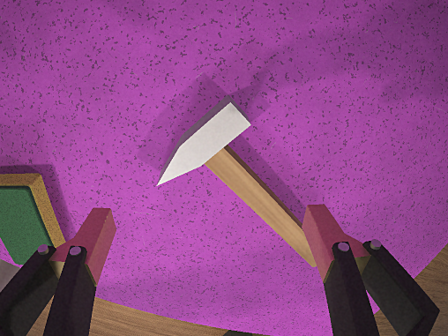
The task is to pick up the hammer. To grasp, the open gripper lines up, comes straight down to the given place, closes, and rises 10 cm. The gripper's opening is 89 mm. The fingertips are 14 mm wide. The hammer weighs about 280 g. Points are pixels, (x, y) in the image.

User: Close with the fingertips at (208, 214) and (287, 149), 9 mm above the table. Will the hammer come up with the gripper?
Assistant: Yes
